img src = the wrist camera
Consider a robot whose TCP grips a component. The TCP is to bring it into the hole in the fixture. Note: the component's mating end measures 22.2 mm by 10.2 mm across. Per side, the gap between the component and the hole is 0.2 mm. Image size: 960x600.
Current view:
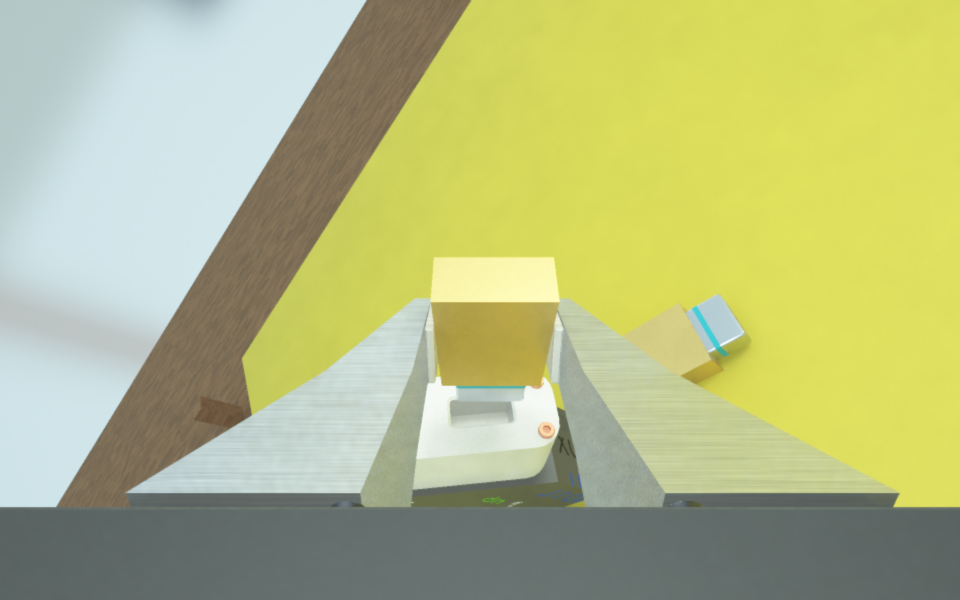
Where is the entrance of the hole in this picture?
(481, 409)
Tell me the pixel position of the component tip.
(489, 388)
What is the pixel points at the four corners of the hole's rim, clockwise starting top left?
(449, 399), (510, 393), (514, 420), (451, 426)
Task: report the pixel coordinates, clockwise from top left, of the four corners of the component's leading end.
(458, 375), (520, 375), (522, 401), (458, 401)
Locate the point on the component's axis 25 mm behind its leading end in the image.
(491, 348)
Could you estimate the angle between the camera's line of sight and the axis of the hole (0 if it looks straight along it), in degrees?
25
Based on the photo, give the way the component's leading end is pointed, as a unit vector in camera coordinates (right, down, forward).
[0.00, 0.60, 0.80]
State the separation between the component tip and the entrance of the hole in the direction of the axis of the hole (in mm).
16.0
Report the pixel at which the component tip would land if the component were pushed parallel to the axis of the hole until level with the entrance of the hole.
(487, 409)
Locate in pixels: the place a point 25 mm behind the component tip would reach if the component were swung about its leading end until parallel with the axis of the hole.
(494, 348)
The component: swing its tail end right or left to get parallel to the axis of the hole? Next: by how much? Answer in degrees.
2° right
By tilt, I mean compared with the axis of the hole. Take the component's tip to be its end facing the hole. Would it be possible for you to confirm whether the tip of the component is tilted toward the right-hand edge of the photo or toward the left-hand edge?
It is tilted toward the right-hand edge.
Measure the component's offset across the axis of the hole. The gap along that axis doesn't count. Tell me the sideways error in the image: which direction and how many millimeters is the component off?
Right, 2.1 mm
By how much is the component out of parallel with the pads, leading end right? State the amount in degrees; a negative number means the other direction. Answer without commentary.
0
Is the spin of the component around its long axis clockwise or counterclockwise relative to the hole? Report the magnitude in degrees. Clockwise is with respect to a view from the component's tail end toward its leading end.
6° clockwise
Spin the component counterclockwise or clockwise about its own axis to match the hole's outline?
Counterclockwise
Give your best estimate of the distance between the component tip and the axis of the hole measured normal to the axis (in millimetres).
2.1
